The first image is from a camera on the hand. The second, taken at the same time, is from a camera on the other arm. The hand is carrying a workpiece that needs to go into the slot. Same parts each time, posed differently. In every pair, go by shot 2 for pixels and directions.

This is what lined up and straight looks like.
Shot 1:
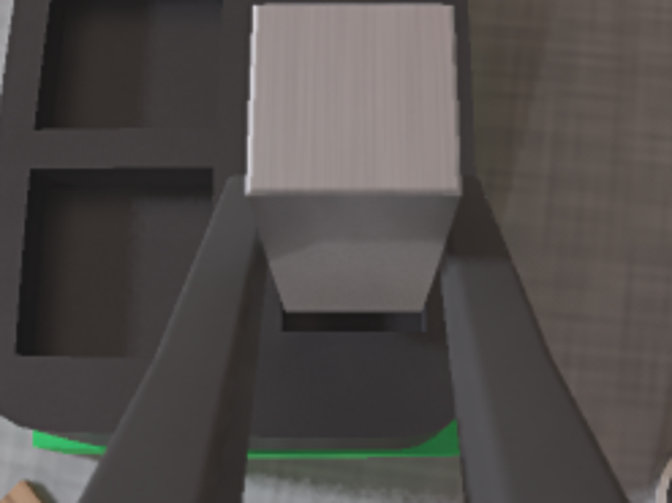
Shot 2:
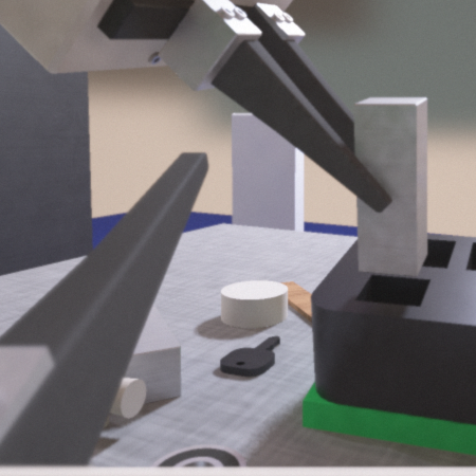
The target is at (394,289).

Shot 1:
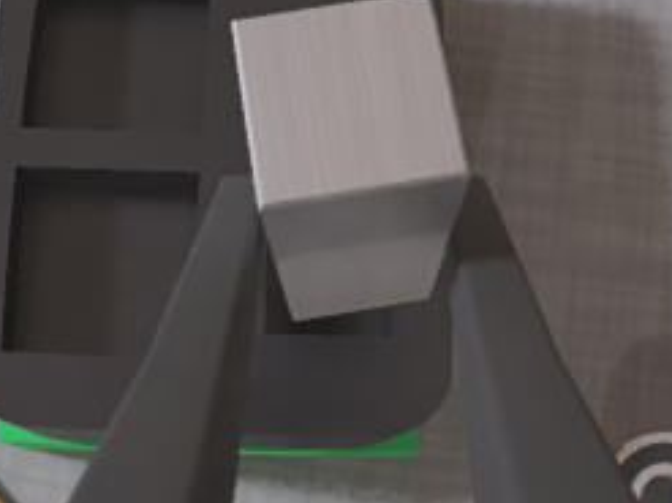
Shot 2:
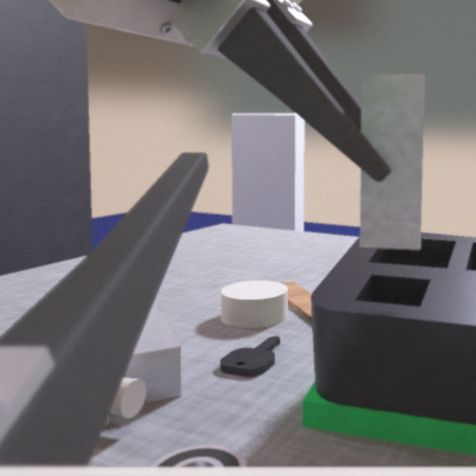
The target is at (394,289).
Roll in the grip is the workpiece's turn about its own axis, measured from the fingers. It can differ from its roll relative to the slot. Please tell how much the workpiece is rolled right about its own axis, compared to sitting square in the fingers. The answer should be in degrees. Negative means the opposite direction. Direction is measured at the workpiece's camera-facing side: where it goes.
9.7
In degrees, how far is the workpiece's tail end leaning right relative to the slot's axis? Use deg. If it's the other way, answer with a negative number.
1.8
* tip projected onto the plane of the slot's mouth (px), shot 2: (392,289)

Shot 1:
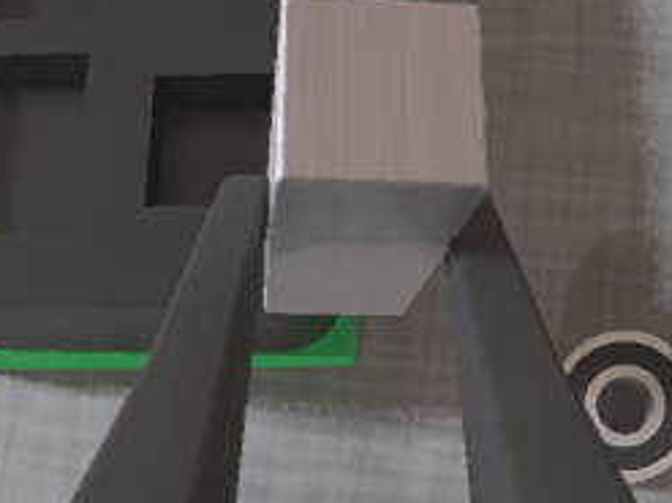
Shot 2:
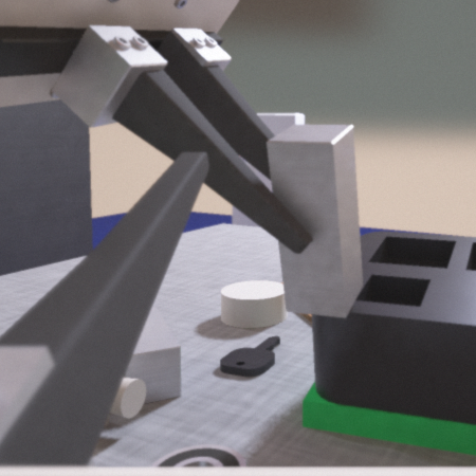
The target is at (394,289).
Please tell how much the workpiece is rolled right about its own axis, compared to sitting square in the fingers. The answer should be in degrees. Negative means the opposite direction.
0.0
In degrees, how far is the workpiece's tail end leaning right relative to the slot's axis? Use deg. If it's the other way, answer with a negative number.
-1.7
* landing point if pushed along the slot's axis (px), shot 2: (326,307)

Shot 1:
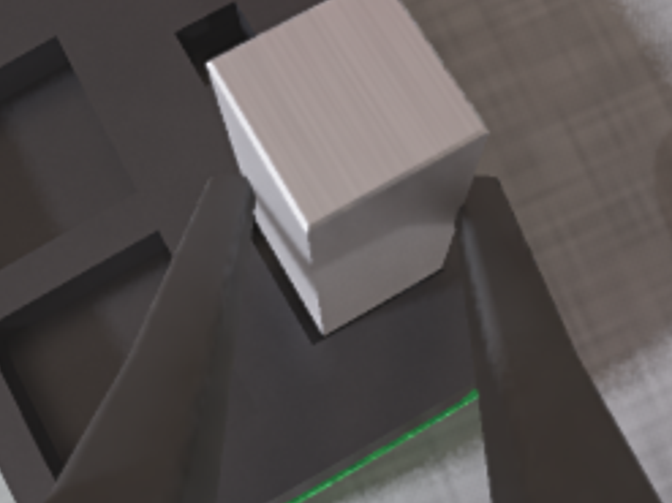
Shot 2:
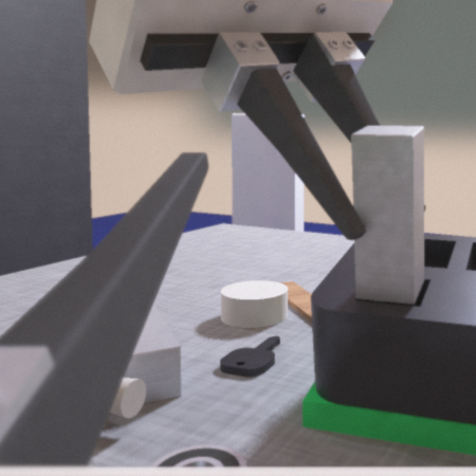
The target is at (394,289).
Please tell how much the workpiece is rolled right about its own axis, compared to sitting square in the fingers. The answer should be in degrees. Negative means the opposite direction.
30.3
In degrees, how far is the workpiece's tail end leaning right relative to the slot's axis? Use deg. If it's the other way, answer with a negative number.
0.0
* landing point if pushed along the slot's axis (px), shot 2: (391,290)
